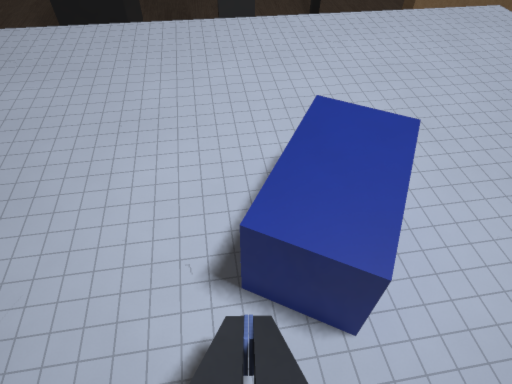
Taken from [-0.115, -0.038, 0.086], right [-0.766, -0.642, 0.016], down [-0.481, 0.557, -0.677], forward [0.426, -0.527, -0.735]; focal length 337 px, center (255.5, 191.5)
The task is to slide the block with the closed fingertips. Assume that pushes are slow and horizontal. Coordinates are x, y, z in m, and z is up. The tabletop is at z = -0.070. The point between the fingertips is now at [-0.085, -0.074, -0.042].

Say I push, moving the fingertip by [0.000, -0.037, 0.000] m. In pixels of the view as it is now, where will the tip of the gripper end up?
[304, 263]

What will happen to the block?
It slides along with almost no turn.
